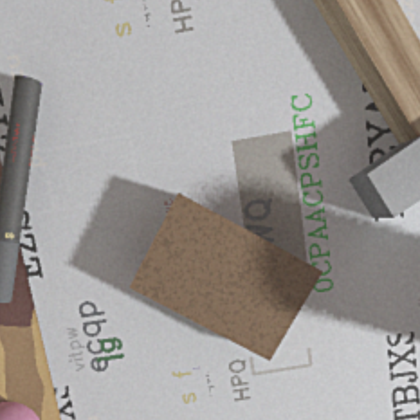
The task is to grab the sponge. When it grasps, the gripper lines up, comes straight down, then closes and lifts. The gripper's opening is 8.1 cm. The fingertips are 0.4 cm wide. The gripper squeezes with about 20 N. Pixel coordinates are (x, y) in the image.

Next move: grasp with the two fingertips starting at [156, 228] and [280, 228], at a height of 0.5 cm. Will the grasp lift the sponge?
No
